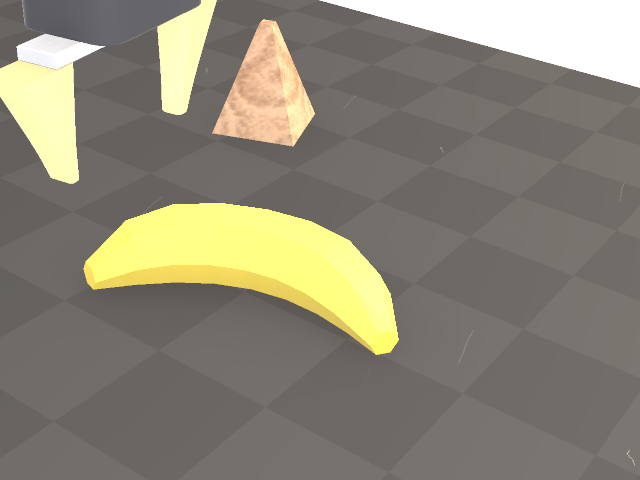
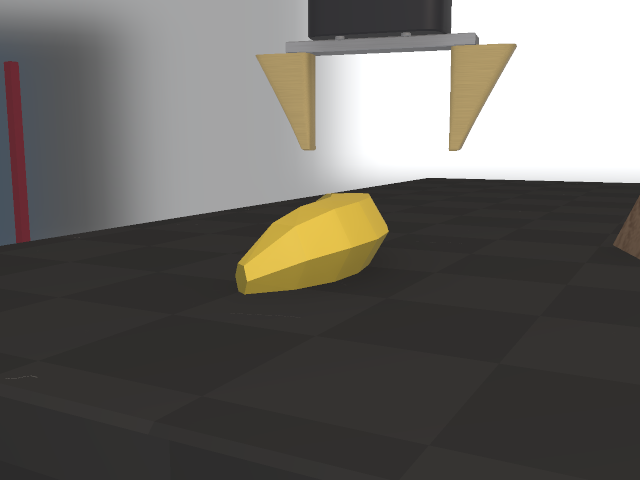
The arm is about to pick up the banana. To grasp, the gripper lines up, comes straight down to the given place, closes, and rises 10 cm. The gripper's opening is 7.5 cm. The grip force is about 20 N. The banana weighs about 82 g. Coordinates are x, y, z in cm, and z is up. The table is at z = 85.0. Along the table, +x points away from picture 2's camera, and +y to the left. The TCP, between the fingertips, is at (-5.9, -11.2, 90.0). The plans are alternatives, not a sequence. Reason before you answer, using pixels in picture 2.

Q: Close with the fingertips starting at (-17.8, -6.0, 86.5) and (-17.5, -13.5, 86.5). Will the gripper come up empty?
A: Open fingertips: (265, 252) and (465, 250)
Their height above the table: 1.5 cm
Way in: a finger hits the banana at (264, 241).
Answer: Yes

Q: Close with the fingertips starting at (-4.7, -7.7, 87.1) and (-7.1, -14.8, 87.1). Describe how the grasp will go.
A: Open fingertips: (313, 202) and (448, 206)
Their height above the table: 2.1 cm
Way in: clear.
Between the pads: nothing. They close 0.5 cm to the side of it.
Answer: The fingers miss it, and close on air.

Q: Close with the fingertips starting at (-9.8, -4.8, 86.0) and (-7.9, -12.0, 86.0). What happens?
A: Open fingertips: (253, 235) and (398, 229)
Their height above the table: 1.0 cm
Way in: clear.
The fingers overlap it by 2.0 cm from their tips.
Width at the pads: 3.3 cm
Once gripped, the pads press on it head-on.
Weight: about 82 g
Center of mass: (333, 233), 3.6 cm horizontally from the middle of where it's gripped
The pads can hold that.
Answer: It's held firmly, and lifts cleanly.

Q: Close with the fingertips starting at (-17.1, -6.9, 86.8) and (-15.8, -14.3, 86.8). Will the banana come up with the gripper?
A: Open fingertips: (289, 240) and (476, 235)
Their height above the table: 1.8 cm
Way in: a finger hits the banana at (287, 222).
Answer: No

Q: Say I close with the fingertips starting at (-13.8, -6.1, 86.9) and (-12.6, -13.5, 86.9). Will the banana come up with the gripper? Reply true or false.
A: Open fingertips: (276, 227) and (443, 223)
Their height above the table: 1.9 cm
Way in: clear.
The fingers overlap it by 1.2 cm from their tips.
They meet a corner or a slope.
That's too steep for friction to hold.
Answer: false
